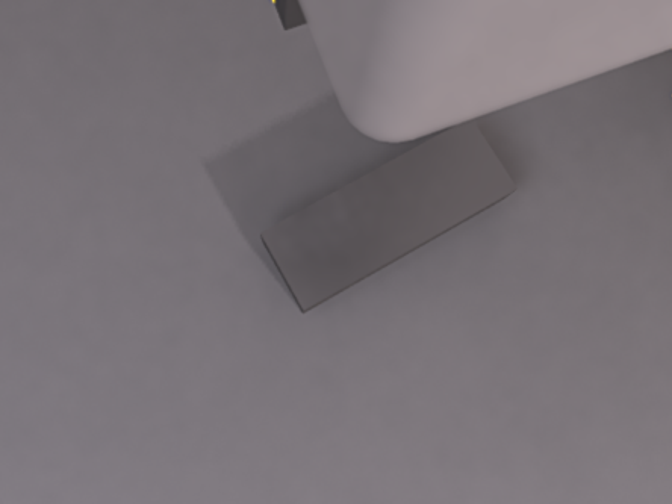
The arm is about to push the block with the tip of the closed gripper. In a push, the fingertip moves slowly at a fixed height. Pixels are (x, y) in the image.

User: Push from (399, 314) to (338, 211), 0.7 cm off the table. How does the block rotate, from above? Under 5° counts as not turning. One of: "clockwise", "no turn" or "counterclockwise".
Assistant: clockwise
